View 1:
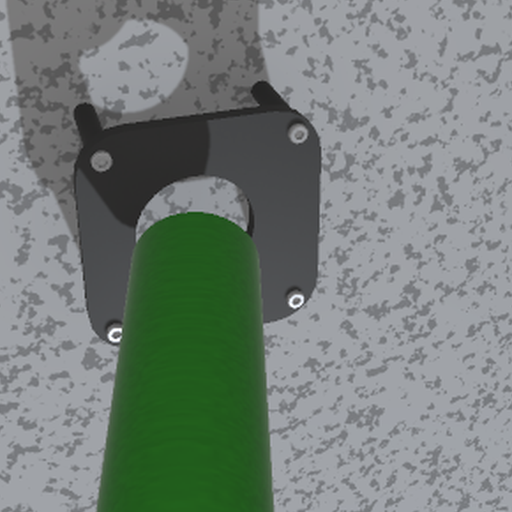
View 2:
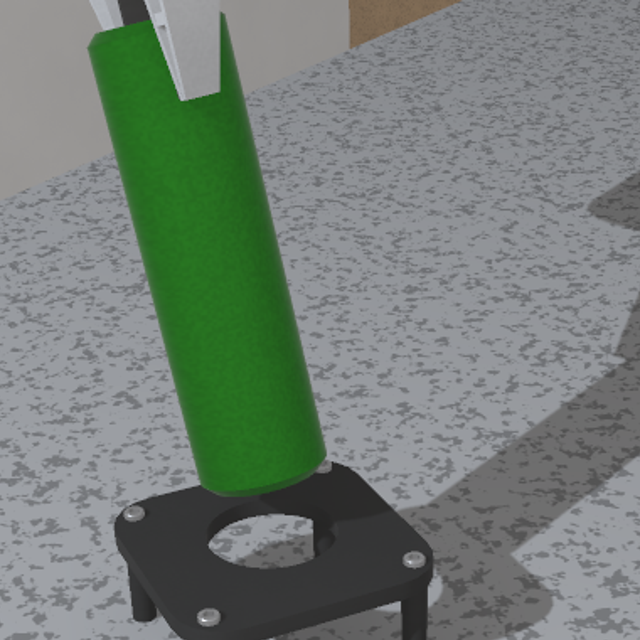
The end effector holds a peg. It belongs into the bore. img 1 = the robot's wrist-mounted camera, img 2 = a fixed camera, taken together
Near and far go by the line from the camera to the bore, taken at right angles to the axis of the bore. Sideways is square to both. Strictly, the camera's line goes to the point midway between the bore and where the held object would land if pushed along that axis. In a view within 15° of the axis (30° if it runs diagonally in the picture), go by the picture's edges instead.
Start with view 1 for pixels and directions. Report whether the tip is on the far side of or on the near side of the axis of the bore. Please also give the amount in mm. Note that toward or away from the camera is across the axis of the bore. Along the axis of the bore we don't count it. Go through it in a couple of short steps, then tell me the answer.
View 1: tip at x=195, y=258, bore at x=196, y=230
View 2: tip at x=265, y=476, bore at x=271, y=532
Let g be the gap along the axis, d the offset away from view 1's camera, and s the offset to the right in view 1
s ≈ -2.4 mm
In view 1 it looks 4.9 mm out along the axis: 0.55 g + 0.83 d + 0.01 s = 4.9
In view 2 it looks 10.8 mm out along the axis: 0.85 g - 0.35 d - 0.39 s = 10.8
Solving: g = 11.0 mm, d = -1.4 mm
Answer: near side, 1.4 mm
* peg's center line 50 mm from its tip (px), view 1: x=187, y=464
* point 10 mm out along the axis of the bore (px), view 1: x=208, y=255
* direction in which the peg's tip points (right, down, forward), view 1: [0.00, -0.49, 0.87]
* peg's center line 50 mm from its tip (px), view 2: x=203, y=222
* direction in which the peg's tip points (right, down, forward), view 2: [0.23, 0.93, 0.30]
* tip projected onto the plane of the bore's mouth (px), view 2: x=268, y=525
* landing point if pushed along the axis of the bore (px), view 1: x=183, y=230
